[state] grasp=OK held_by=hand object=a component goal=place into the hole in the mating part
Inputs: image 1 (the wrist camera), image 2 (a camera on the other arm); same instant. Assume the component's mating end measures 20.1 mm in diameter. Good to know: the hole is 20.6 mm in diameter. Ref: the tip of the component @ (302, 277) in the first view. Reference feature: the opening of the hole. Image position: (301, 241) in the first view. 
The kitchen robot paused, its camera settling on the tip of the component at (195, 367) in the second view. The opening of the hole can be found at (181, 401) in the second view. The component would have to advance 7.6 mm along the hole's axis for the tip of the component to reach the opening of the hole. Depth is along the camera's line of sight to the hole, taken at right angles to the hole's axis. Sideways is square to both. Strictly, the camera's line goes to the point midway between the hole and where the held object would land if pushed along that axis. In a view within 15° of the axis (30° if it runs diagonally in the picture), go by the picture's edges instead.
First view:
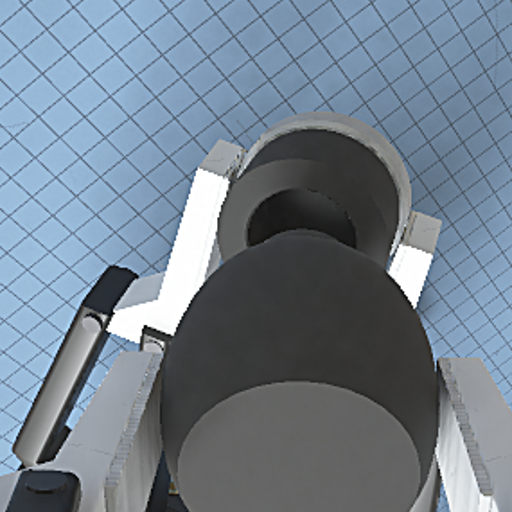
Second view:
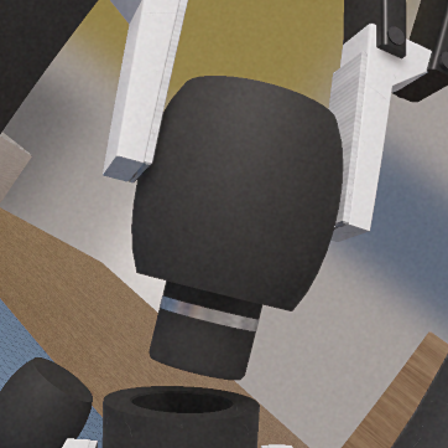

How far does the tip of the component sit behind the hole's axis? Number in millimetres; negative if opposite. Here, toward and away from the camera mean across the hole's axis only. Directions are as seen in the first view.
2

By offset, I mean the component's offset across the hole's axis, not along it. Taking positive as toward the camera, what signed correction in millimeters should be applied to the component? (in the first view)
+2 mm

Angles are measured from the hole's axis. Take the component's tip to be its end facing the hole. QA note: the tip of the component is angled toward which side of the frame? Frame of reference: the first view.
Left
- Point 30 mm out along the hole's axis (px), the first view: (261, 322)
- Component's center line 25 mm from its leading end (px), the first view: (300, 354)
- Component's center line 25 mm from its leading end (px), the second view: (225, 246)
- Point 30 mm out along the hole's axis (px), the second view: (187, 255)
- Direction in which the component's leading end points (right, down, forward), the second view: [-0.24, 0.97, 0.07]
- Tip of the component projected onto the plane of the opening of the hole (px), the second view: (194, 404)
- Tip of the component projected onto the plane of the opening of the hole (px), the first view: (310, 258)

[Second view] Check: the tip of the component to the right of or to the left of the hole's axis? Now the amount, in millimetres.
3 mm right

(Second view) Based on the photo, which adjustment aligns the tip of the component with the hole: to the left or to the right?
Left
